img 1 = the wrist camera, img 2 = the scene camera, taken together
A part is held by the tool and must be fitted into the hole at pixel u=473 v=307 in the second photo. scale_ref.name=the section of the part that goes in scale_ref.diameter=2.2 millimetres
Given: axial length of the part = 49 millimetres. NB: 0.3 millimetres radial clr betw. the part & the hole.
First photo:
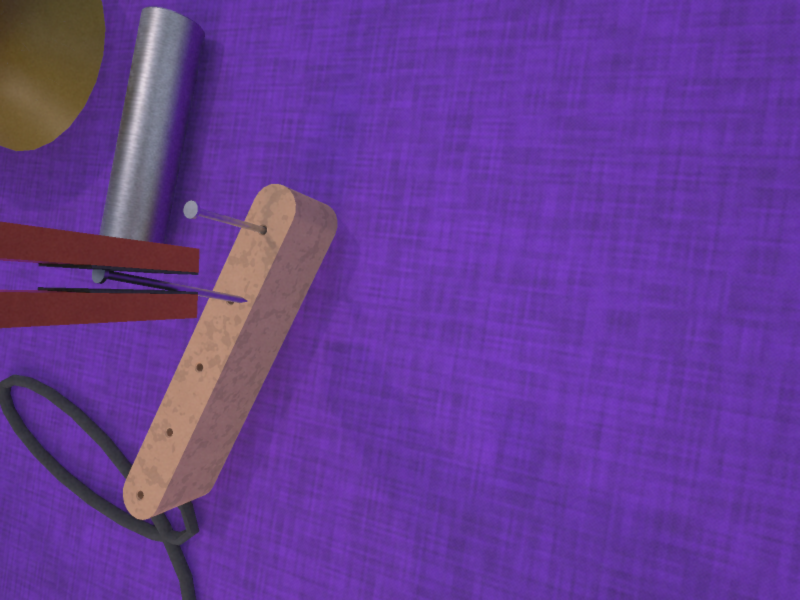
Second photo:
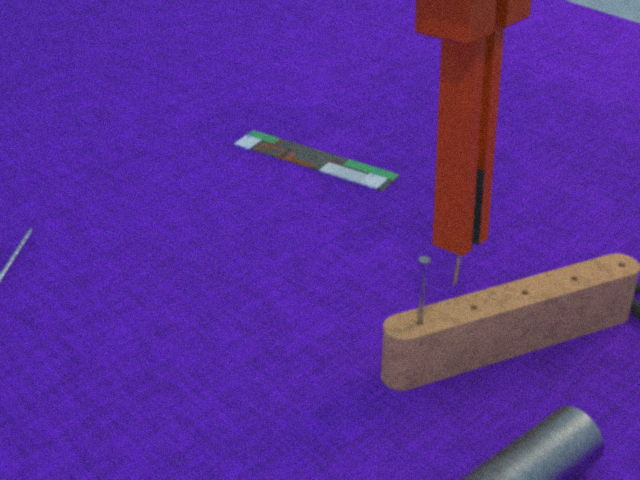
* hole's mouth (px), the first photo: (230, 300)
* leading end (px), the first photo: (247, 301)
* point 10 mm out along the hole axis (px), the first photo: (209, 298)
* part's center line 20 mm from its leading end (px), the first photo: (196, 291)
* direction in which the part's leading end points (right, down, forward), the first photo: [0.46, 0.14, 0.88]
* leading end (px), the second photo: (453, 286)
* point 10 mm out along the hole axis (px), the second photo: (475, 288)
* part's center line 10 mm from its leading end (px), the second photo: (456, 269)
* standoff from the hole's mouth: 5.4 mm
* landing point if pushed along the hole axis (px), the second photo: (452, 296)
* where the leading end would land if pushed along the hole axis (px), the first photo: (258, 301)
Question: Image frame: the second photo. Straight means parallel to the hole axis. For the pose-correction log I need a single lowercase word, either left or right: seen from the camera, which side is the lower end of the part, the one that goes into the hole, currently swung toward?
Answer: left
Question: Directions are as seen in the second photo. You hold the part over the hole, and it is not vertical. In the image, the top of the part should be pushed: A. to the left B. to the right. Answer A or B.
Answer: A
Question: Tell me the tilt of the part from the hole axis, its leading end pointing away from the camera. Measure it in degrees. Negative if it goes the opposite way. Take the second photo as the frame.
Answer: +8
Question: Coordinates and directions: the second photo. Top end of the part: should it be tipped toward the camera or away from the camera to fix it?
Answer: away
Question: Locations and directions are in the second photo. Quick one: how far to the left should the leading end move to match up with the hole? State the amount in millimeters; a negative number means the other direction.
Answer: -9.4
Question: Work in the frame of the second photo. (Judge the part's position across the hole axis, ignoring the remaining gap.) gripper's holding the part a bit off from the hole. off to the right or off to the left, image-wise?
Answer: to the left
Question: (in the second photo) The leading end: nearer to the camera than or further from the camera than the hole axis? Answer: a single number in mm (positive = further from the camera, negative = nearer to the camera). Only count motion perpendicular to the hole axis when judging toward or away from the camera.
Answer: +5.7
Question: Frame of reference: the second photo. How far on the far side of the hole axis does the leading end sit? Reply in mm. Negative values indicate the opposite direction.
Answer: +5.7
